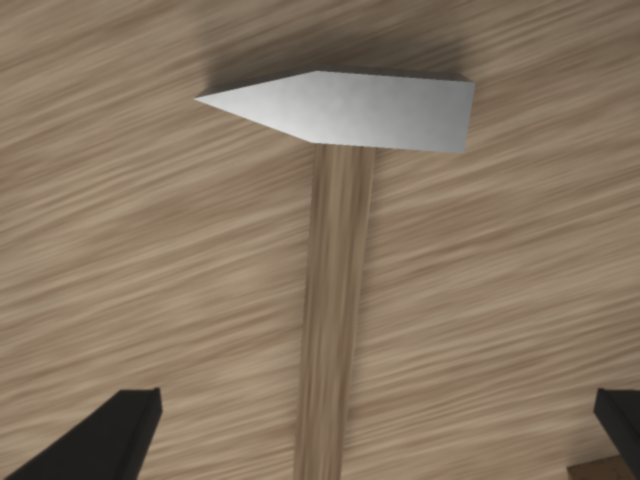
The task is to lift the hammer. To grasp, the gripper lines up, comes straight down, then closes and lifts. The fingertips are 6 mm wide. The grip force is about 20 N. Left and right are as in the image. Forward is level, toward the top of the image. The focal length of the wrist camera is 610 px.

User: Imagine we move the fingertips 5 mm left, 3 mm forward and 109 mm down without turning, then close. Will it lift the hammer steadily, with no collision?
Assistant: Yes.

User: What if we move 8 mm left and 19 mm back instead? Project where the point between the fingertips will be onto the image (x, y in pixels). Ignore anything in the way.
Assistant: (336, 478)

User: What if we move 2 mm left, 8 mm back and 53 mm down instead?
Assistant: (354, 304)
